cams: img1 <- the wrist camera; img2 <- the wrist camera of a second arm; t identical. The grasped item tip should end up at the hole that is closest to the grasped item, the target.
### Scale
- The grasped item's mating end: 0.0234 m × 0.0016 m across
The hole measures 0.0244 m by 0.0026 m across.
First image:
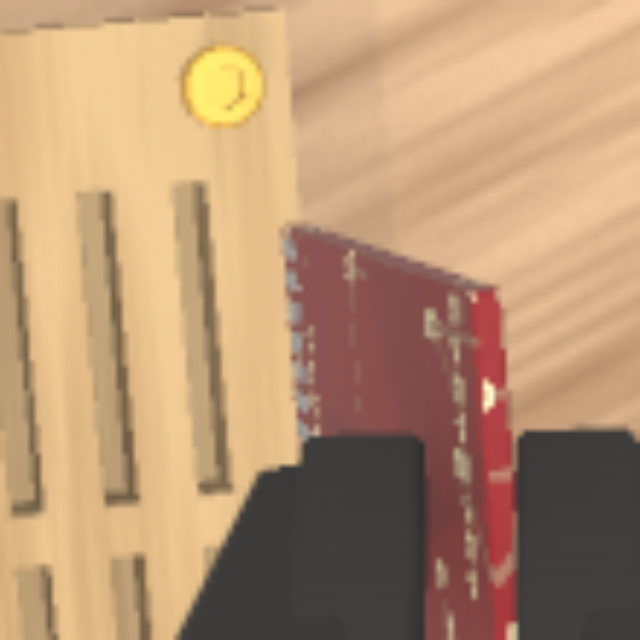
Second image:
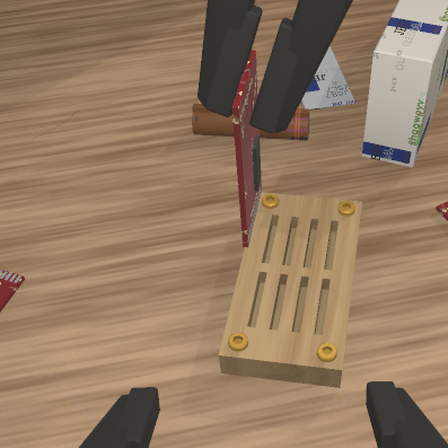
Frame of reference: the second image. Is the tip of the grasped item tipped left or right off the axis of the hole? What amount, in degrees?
0°
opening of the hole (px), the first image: (203, 339)
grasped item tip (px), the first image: (306, 400)
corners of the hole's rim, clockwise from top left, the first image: (174, 185), (206, 182), (232, 491), (200, 495)
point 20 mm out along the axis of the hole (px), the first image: (254, 369)
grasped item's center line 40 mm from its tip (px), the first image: (468, 496)
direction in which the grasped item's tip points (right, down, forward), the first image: [-0.28, -0.09, 0.95]
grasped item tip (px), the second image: (252, 219)
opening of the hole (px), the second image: (257, 298)
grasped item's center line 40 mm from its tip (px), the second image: (245, 101)
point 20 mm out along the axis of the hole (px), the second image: (254, 258)
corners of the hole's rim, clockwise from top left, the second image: (259, 271), (266, 272), (254, 327), (247, 326)
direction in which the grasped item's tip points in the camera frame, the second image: [0.02, 0.57, 0.82]
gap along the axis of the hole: 37.2 mm
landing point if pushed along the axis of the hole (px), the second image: (257, 298)
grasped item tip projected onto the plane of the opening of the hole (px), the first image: (202, 339)

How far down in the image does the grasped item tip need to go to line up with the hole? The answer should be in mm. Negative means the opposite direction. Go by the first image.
0.0
